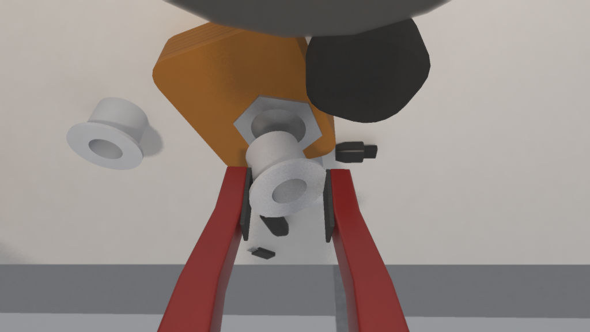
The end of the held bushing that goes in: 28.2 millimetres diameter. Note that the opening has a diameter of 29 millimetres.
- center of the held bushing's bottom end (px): [272, 152]
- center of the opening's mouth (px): [278, 129]
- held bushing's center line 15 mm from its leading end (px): [281, 173]
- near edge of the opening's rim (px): [280, 109]
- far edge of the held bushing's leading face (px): [272, 171]
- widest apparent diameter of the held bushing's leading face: 54 px
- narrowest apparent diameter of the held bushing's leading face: 38 px
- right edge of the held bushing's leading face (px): [297, 148]
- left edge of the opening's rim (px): [251, 127]
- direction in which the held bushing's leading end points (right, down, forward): [-0.34, -0.69, 0.64]
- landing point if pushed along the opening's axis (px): [273, 135]

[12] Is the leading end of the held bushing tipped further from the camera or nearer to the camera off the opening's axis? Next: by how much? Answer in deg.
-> 8 degrees further

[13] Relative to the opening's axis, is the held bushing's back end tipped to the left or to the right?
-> right

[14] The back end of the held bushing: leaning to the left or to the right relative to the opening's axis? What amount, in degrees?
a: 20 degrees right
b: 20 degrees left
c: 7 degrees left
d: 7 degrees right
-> a

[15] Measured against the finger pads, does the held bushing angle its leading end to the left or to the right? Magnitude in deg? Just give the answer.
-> 20 degrees left

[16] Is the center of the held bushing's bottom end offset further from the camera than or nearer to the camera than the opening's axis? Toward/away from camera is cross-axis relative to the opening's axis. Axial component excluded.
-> further

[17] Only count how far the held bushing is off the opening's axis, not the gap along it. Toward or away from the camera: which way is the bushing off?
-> Away from the camera
